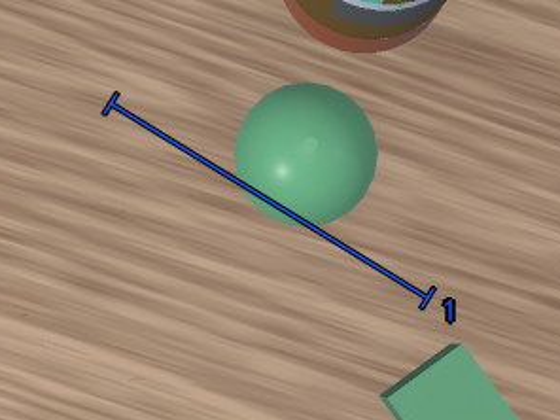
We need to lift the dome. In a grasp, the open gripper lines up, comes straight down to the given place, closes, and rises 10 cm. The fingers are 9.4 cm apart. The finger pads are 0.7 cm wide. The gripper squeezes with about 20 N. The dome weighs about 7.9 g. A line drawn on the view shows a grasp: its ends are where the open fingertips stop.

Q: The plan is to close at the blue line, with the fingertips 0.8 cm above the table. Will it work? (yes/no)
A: no
